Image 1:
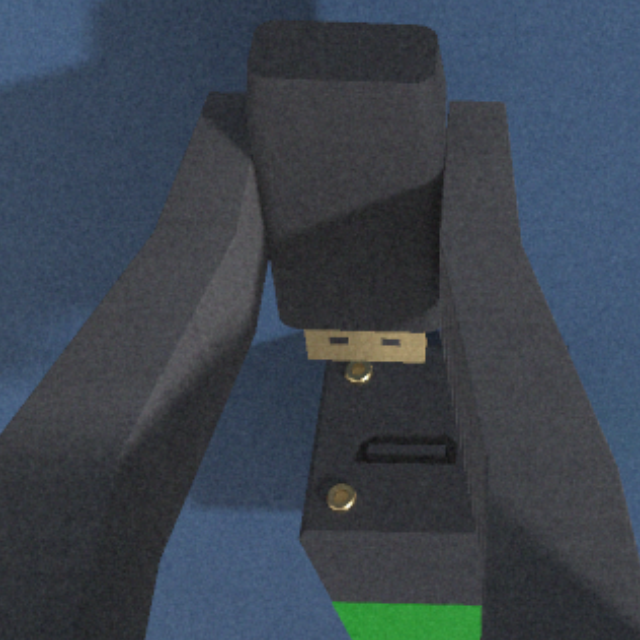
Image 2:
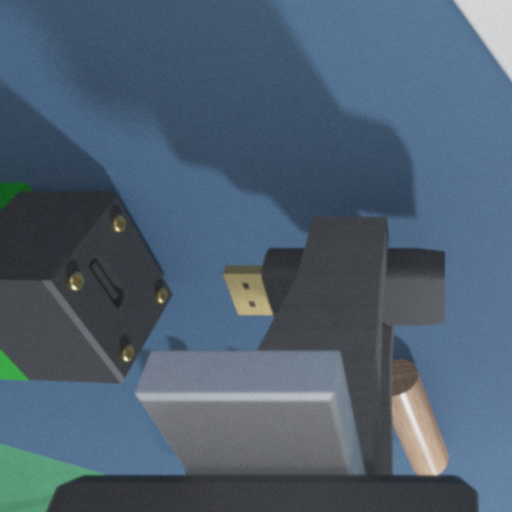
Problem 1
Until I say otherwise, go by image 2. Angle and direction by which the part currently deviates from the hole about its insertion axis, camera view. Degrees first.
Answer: 2.4° counterclockwise

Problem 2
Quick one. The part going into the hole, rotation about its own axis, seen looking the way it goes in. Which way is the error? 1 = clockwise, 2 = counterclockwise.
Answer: 2

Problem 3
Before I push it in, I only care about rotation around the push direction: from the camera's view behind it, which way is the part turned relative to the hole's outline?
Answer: Counterclockwise

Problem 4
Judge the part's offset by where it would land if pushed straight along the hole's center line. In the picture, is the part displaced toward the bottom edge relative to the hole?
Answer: Yes

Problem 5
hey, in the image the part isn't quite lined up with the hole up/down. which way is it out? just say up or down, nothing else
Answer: down

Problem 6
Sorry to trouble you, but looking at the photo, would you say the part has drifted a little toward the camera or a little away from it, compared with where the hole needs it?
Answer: toward

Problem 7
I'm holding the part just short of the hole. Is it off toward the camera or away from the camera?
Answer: It's off toward the camera.

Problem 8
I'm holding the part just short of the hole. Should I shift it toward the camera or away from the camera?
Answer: I should shift it away from the camera.

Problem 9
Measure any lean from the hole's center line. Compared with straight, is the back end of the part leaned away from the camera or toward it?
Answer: Away from the camera

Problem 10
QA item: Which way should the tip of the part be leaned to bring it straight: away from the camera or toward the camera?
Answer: The tip should be leaned 8.7° away from the camera.

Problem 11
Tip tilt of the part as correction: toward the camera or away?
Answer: As correction, the tip should be tilted 8.7° away from the camera.
